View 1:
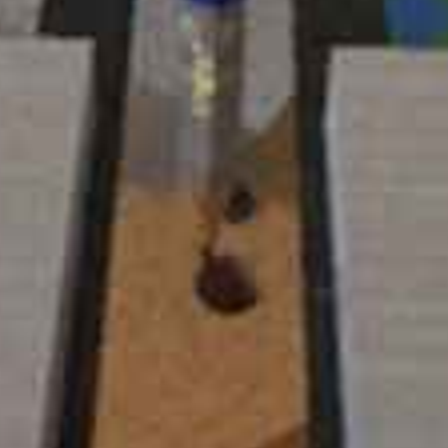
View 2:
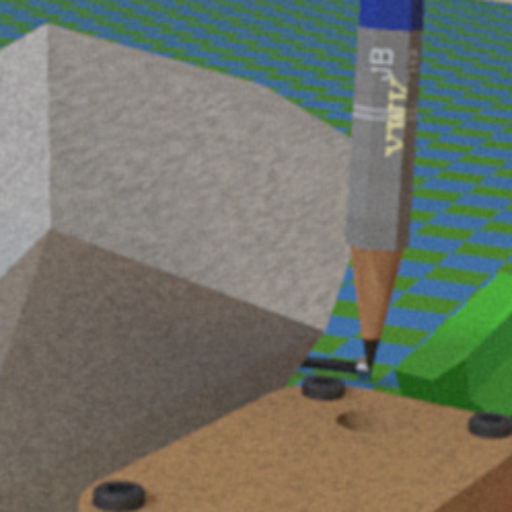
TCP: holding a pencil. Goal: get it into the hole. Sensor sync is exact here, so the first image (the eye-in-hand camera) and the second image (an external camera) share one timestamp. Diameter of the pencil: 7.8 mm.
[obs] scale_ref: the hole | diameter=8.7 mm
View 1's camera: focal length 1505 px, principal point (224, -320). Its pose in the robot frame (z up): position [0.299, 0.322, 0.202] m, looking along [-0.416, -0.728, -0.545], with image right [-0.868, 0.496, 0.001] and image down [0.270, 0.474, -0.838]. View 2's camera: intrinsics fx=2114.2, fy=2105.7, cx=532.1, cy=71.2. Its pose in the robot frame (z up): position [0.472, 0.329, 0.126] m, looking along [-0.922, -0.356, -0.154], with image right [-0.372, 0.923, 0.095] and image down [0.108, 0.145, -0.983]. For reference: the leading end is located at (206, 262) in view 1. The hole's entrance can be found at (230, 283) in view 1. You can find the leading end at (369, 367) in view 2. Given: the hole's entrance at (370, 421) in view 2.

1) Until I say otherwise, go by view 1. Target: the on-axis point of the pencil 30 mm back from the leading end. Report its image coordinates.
(211, 70)

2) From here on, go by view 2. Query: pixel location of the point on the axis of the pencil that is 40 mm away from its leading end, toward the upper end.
(389, 43)

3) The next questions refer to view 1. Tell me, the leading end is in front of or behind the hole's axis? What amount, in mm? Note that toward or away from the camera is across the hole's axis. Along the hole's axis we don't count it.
in front, 3 mm

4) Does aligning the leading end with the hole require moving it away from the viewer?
yes

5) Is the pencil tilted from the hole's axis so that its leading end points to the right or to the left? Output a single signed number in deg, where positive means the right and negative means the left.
-1

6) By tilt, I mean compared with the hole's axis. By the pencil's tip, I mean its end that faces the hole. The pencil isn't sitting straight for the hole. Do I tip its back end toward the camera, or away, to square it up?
Toward

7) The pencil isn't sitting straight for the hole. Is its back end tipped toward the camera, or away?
Away

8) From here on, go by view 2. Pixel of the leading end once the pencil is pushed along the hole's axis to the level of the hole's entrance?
(364, 431)

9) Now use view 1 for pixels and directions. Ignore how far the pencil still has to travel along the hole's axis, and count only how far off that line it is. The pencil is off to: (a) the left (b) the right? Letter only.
a

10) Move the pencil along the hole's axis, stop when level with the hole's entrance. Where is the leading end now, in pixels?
(206, 304)

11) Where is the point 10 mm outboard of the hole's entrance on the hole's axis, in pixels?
(230, 231)

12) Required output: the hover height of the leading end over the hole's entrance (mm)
8 mm

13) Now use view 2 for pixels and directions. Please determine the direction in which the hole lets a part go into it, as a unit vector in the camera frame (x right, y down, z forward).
[-0.10, 0.98, 0.15]

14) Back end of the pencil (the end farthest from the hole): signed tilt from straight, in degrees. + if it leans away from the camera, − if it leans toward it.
4°

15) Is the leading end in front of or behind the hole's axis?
in front

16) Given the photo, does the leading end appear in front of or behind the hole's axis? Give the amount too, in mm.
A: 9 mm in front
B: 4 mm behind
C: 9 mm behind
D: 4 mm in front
D
